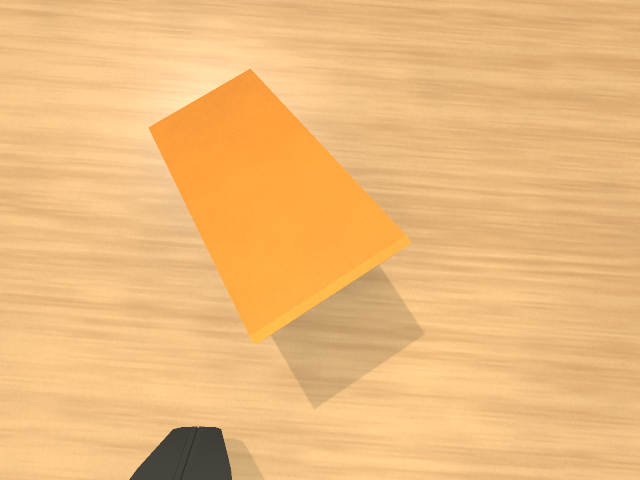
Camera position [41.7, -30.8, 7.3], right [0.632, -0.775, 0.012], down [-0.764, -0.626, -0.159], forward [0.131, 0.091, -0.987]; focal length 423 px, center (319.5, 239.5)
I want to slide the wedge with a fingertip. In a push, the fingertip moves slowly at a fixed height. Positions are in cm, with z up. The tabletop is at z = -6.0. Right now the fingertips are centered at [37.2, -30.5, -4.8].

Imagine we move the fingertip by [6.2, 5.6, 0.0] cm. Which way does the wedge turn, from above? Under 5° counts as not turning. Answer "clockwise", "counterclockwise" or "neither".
clockwise

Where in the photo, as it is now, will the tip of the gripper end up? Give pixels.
[199, 137]

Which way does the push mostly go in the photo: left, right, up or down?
up

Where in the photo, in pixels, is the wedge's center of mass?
[277, 214]

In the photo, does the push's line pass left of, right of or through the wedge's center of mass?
Left of it
